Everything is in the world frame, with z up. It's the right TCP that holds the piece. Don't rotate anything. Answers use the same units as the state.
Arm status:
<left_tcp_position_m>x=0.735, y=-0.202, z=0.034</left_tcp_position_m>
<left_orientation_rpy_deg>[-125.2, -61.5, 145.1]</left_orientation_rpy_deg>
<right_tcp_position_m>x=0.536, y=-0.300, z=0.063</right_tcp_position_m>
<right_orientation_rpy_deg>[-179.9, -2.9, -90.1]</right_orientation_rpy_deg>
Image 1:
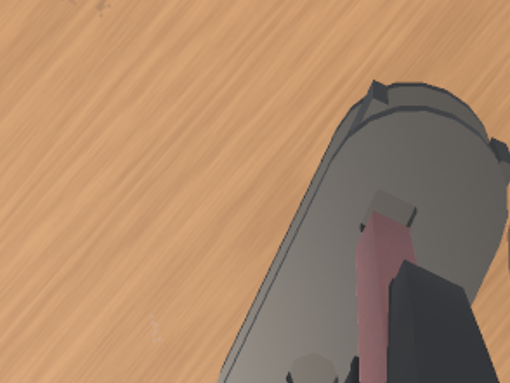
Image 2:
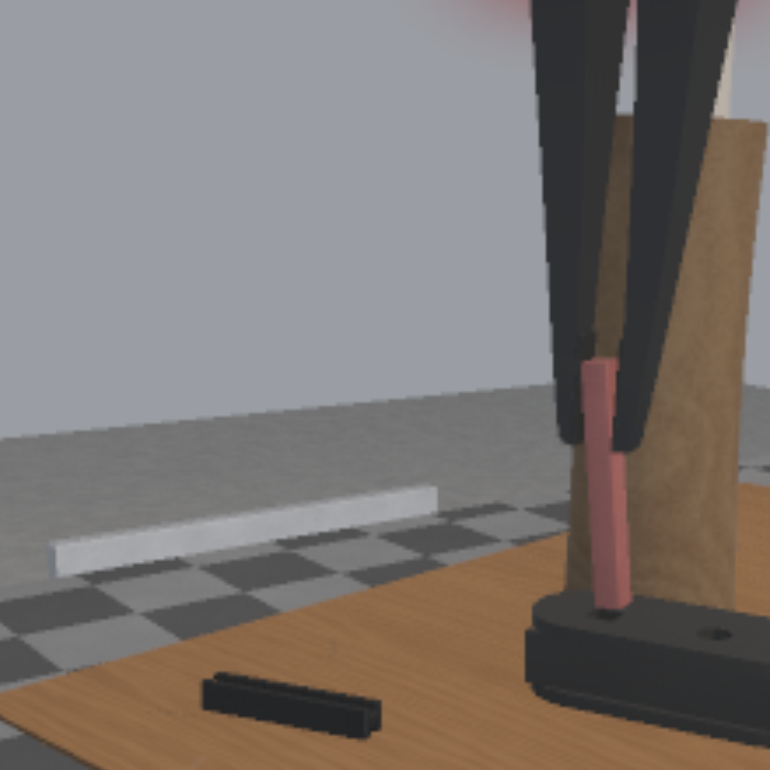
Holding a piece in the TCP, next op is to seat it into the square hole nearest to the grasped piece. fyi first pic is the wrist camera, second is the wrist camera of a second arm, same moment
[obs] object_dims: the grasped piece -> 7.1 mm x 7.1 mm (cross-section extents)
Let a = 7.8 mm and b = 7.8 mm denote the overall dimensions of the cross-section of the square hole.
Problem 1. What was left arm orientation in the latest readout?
[-125.2, -61.5, 145.1]
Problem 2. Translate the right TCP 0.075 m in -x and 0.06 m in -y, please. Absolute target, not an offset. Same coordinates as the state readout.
x=0.461, y=-0.360, z=0.063
